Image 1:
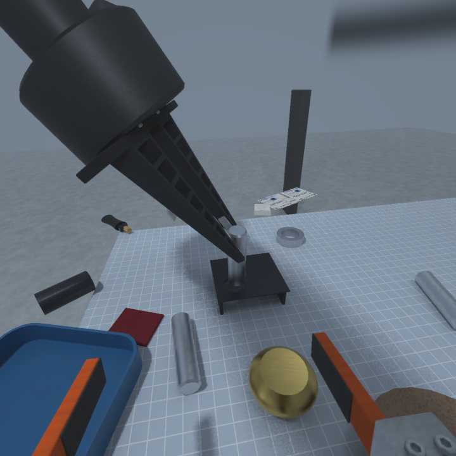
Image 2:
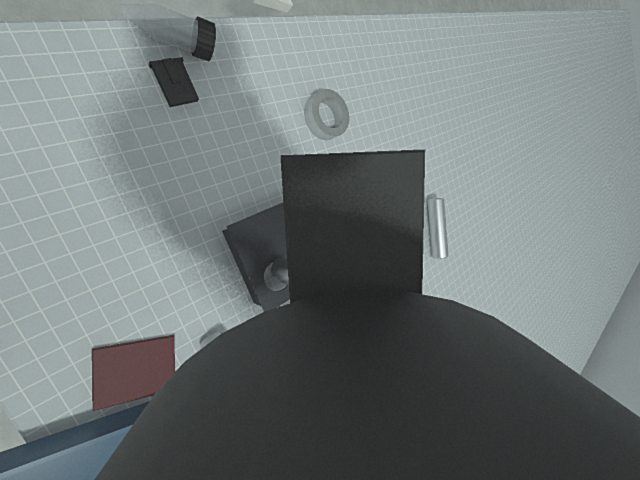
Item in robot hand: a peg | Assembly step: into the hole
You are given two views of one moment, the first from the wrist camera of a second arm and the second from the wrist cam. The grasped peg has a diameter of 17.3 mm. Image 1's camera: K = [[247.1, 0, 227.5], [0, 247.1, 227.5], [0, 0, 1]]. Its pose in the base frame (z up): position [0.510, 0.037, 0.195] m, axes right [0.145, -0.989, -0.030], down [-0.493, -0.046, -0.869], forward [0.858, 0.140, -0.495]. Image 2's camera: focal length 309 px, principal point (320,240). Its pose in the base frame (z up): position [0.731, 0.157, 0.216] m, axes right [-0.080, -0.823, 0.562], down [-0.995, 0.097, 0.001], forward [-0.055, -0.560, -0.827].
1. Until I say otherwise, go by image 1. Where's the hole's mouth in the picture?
(233,284)
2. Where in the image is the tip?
(236,280)
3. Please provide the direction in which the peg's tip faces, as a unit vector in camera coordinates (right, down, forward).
[0.01, 0.79, 0.61]
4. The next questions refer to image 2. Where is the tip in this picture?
(281,268)
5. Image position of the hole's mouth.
(278,276)
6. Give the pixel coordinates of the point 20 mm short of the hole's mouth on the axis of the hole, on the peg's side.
(291,279)
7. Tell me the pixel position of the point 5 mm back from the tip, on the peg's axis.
(284,269)
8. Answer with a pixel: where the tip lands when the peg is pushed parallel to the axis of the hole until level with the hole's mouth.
(280,268)
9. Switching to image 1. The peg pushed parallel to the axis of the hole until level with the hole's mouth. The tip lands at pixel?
(236,281)
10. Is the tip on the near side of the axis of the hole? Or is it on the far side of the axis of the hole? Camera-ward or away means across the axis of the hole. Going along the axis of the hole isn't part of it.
Far side
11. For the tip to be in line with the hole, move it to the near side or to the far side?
Near side
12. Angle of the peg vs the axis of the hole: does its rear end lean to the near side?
Yes
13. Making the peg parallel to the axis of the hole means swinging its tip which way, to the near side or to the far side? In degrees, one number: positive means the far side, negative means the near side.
-8
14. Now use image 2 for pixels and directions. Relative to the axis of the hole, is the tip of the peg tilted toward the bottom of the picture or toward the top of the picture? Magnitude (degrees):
7° up
